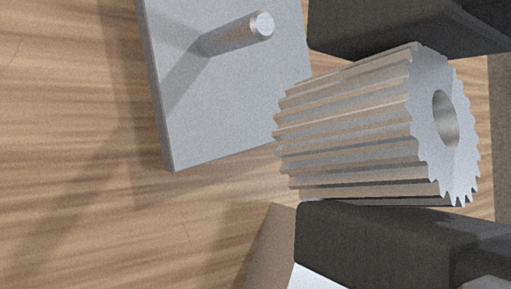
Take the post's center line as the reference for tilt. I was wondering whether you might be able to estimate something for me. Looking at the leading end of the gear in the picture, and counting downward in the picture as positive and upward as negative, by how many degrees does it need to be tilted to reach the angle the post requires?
-8.9°
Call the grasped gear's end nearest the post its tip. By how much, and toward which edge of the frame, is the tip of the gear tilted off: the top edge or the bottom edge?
8.9° toward the bottom edge
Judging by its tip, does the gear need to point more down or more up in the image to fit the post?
up
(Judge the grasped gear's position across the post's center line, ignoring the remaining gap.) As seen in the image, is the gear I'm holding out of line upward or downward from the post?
downward
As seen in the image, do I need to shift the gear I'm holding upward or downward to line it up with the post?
upward
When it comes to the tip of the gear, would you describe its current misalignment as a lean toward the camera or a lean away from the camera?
Toward
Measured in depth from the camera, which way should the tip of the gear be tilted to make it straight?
Away from the camera
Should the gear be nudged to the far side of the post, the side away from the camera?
Yes
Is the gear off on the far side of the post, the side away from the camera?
No
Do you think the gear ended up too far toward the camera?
Yes
